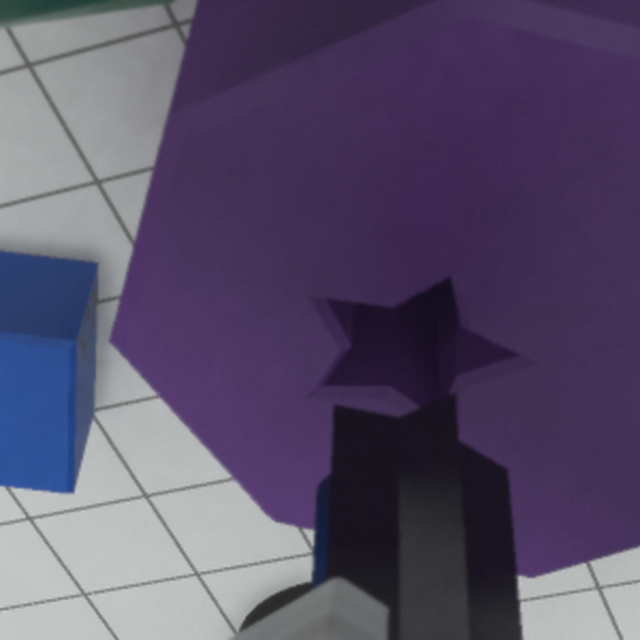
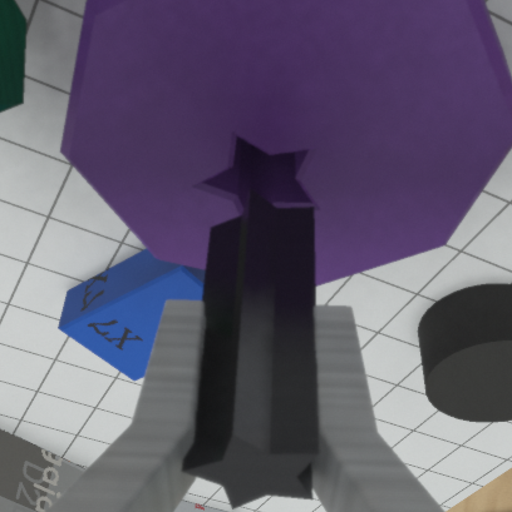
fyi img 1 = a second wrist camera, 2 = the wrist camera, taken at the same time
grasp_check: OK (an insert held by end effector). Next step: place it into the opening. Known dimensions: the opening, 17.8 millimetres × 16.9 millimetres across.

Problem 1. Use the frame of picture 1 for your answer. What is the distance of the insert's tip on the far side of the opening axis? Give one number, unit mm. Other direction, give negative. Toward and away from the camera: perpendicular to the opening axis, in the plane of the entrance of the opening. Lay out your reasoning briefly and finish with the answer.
Picture 1: tip at (407, 456), opening at (410, 355)
Picture 2: tip at (266, 229), opening at (261, 183)
Let g be the gap along the axis, d the offset away from picture 1's camera, and s the offset to the right in picture 1
s ≈ -0.1 mm
In picture 1 it looks 7.7 mm out along the axis: 0.75 g + 0.66 d = 7.7
In picture 2 it looks 1.0 mm across the axis (right is positive): 0.71 d + 0.71 s = 1.0
Solving: g = 8.9 mm, d = 1.5 mm
=> 1.5

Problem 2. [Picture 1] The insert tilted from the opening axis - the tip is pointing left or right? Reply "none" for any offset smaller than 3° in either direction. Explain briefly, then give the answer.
Tip at (407, 456)
10 mm back along its center line: (408, 568)
If it were straight, that would be at (405, 571)
The difference has a component of 3.4 px right
At about 13.46 px/mm, that's 3.4 / 13.46 = 0.3 mm
Its back end leans asin(0.3 / 10) = 2° that way, so its tip points left
=> none

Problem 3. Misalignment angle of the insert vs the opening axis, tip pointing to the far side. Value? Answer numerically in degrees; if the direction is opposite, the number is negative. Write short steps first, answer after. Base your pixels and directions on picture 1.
If it were straight, the insert would be seen about 52° from end-on
It's seen about 50° from end-on
Its back end leans 52 - 50 = 2° to the near side, so its tip points to the far side
=> 2

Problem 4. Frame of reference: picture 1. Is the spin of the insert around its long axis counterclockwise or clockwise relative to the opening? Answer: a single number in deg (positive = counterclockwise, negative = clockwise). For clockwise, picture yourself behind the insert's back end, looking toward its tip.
-7
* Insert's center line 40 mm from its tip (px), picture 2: (255, 471)
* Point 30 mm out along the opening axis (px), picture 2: (255, 339)
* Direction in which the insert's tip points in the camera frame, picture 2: [0.03, -0.68, 0.73]
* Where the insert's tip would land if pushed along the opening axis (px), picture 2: (267, 189)
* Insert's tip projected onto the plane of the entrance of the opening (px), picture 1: (408, 368)

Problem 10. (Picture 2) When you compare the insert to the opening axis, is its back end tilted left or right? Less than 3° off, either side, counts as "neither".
neither
